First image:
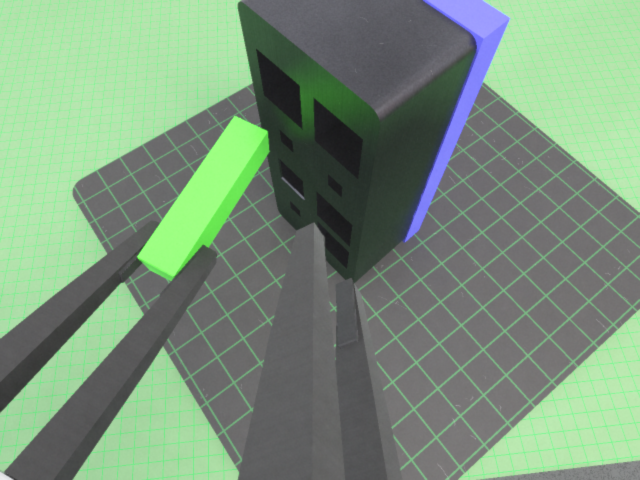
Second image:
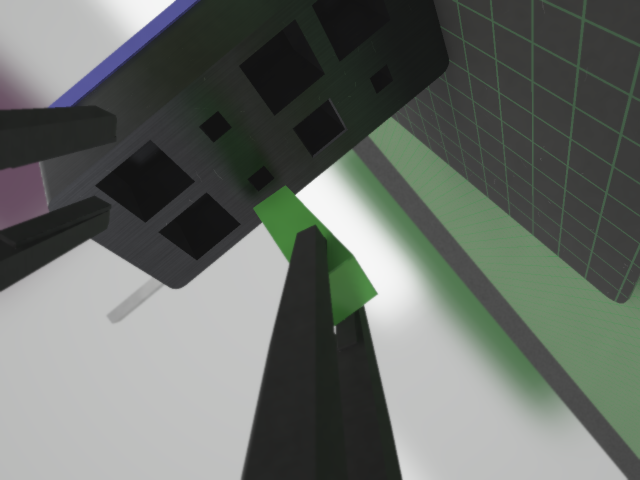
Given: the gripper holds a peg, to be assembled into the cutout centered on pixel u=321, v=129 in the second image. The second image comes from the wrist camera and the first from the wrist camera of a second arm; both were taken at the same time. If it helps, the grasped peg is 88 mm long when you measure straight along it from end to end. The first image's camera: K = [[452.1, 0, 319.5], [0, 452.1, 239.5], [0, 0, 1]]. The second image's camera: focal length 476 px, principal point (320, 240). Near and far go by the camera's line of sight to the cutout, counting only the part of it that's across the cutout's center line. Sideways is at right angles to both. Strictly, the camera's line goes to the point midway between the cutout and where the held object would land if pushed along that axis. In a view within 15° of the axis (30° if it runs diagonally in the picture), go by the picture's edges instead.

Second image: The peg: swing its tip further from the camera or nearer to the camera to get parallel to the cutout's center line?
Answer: nearer

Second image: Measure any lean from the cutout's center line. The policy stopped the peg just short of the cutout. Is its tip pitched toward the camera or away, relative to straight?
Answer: Its tip is pitched away from the camera.

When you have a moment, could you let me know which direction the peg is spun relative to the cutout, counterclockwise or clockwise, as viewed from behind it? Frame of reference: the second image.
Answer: Clockwise

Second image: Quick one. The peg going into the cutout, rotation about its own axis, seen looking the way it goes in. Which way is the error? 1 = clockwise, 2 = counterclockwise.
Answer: 1

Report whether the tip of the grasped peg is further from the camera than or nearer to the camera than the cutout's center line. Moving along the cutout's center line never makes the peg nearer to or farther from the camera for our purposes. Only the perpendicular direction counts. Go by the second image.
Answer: further

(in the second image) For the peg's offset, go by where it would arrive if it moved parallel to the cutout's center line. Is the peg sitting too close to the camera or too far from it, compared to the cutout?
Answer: Too far
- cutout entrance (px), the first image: (291, 179)
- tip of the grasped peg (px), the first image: (252, 133)
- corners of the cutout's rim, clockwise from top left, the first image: (278, 158), (301, 180), (303, 198), (281, 177)
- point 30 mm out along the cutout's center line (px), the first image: (253, 208)
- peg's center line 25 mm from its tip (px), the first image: (229, 170)
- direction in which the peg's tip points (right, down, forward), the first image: [0.45, -0.83, 0.33]
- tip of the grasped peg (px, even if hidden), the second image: (279, 211)
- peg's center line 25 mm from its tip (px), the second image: (293, 228)
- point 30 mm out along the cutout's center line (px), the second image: (353, 159)
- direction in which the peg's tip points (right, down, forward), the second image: [-0.32, -0.37, 0.87]
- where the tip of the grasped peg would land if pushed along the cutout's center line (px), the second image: (269, 198)
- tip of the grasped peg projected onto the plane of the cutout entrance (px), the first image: (269, 122)

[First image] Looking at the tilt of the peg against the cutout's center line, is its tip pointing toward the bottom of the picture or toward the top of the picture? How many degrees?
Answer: 19° up

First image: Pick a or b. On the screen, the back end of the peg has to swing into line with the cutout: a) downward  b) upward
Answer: b
